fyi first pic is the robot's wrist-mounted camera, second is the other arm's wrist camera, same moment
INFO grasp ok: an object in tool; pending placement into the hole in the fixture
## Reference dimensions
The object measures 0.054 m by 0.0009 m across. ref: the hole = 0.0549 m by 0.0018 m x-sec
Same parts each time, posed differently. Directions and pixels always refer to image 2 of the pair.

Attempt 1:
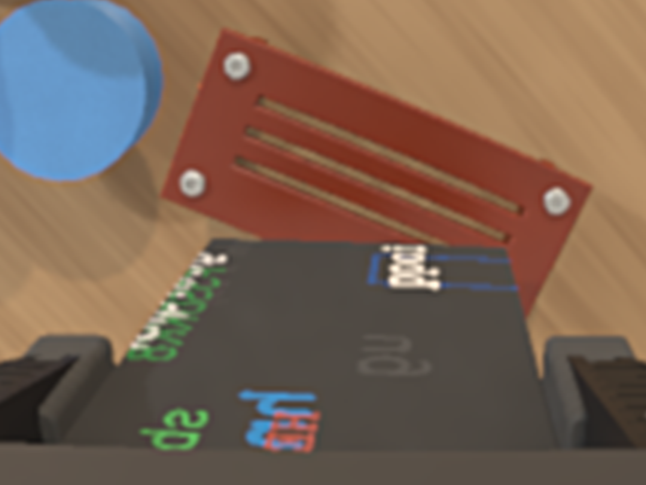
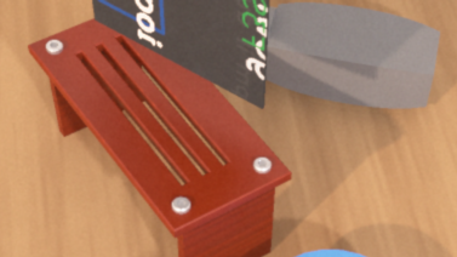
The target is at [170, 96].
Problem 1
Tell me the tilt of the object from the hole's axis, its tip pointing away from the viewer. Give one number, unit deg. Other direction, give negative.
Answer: 0

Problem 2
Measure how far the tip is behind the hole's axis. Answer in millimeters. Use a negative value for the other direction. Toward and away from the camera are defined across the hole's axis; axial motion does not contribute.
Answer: 1

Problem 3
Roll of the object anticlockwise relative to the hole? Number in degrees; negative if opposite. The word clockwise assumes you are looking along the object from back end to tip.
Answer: 22

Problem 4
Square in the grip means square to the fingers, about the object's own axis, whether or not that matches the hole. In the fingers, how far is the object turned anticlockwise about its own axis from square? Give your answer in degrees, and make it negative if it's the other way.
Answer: -2

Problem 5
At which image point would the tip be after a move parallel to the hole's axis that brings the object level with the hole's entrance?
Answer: [179, 92]

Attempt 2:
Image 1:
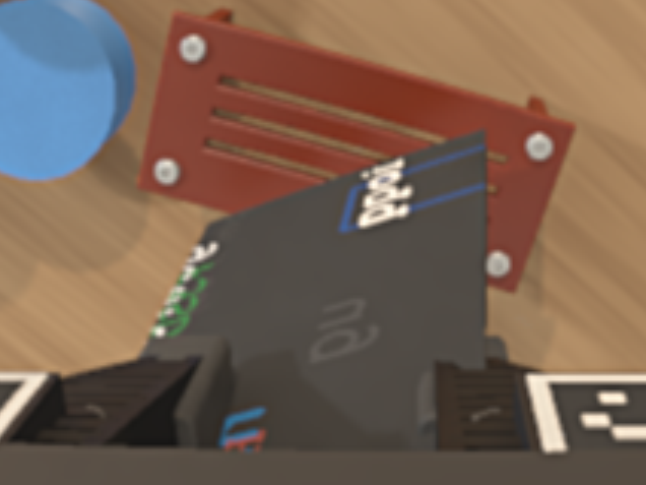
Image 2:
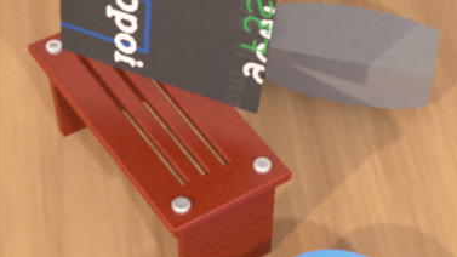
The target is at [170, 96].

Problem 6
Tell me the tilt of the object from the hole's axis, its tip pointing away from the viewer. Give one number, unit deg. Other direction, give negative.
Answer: -3

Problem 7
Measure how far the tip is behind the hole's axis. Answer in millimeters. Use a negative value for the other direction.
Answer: -2

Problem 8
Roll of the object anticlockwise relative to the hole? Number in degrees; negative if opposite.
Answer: 37

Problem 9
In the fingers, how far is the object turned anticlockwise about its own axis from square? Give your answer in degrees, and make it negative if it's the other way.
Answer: 21

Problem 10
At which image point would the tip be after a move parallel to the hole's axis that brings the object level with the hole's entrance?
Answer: [160, 103]

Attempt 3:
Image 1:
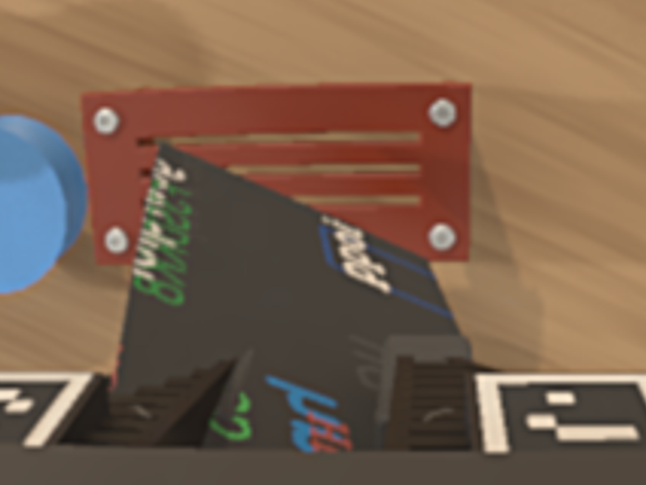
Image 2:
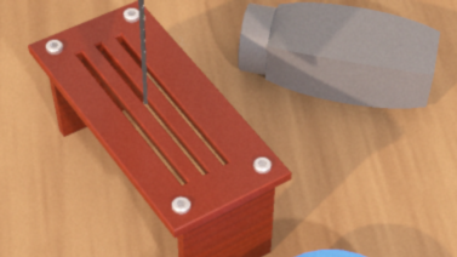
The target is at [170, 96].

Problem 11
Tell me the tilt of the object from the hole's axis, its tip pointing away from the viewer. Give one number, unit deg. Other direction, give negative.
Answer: -13

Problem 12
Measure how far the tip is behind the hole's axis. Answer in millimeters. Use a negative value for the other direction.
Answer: 3

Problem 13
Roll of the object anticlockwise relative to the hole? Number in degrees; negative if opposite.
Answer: -29

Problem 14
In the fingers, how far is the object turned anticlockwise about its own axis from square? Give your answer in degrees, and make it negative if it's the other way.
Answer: -30

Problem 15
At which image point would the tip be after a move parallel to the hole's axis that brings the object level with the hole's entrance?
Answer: [147, 88]
